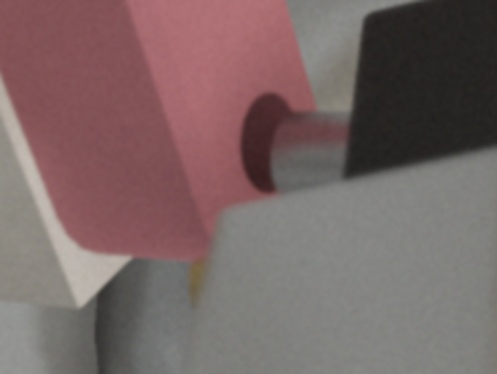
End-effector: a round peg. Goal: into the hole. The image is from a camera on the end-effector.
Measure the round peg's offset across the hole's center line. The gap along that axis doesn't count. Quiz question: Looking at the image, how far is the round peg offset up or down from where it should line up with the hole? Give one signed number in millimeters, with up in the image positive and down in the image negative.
-1.4 mm
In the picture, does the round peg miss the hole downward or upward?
It misses downward in the picture.
